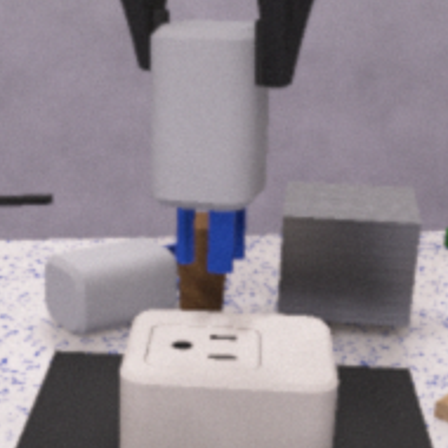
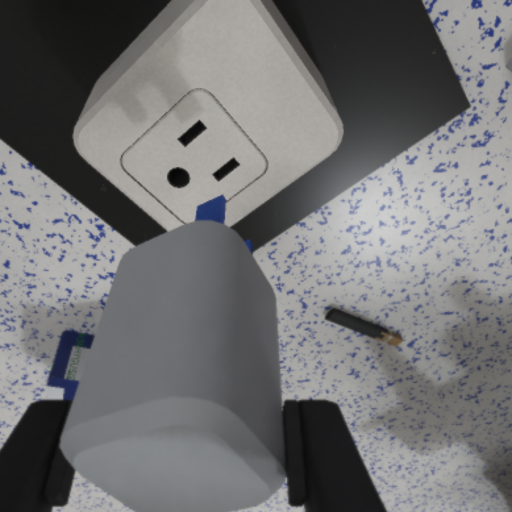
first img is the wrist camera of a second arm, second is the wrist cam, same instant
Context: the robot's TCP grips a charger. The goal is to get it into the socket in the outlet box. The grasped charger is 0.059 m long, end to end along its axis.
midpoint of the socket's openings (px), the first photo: [203, 346]
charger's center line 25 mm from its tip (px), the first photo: [209, 167]
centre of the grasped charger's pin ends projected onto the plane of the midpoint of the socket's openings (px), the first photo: [203, 353]
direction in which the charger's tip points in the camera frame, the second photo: [0.02, -0.69, 0.72]
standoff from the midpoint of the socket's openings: 25.3 mm
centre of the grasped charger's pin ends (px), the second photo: [205, 233]
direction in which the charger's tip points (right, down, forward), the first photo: [0.00, 0.94, 0.34]
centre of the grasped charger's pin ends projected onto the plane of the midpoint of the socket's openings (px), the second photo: [207, 176]
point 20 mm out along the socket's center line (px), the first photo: [206, 277]
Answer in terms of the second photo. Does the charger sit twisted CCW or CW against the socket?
It sits twisted 12° CW.
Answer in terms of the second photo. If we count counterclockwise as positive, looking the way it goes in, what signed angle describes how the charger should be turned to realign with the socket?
12°
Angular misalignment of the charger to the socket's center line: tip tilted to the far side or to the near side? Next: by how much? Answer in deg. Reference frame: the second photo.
far side, 2°
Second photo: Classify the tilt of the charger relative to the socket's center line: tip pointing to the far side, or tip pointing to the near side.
far side
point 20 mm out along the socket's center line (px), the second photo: [192, 207]
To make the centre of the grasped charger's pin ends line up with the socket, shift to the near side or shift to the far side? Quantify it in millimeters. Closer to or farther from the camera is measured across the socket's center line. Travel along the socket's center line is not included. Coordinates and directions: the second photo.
near side, 3.1 mm
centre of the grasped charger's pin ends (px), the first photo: [207, 264]
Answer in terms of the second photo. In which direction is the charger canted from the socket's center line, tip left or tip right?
right
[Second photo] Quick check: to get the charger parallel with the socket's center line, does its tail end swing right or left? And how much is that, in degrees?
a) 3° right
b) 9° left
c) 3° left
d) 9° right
a
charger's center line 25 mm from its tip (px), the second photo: [196, 308]
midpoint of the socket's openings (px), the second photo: [194, 164]
